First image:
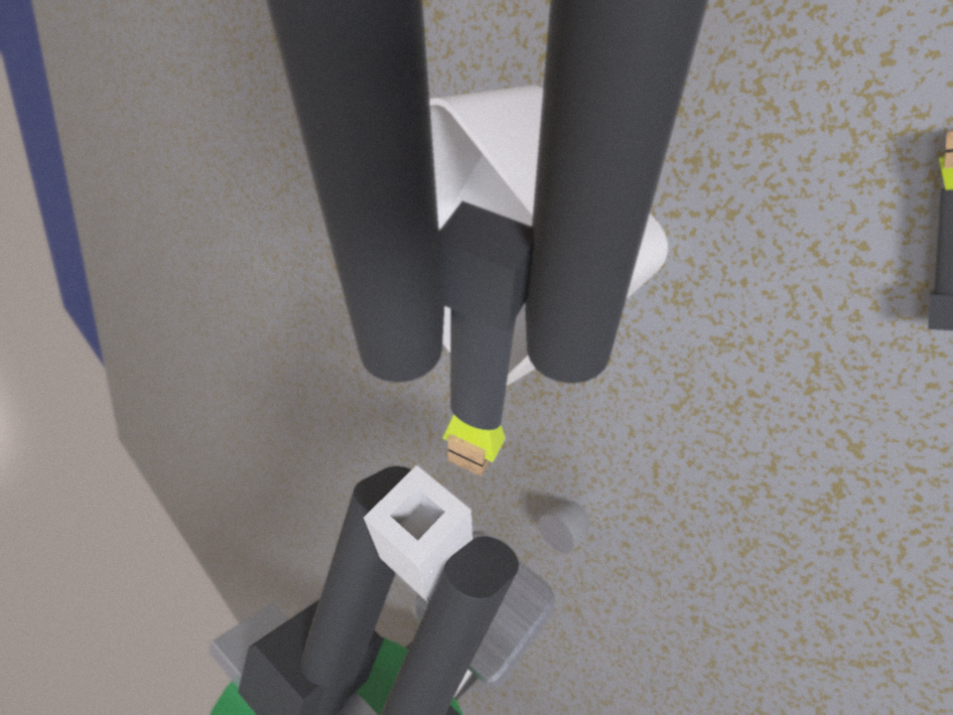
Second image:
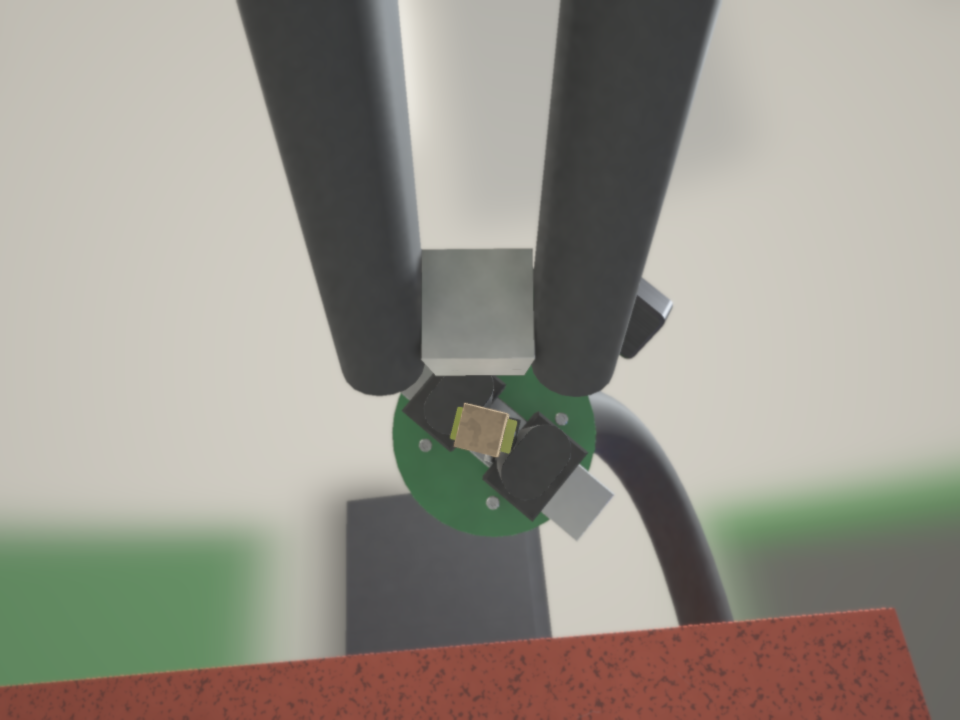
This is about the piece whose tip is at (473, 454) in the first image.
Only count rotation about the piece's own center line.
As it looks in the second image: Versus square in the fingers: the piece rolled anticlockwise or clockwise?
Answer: anticlockwise

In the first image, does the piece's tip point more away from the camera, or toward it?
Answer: away
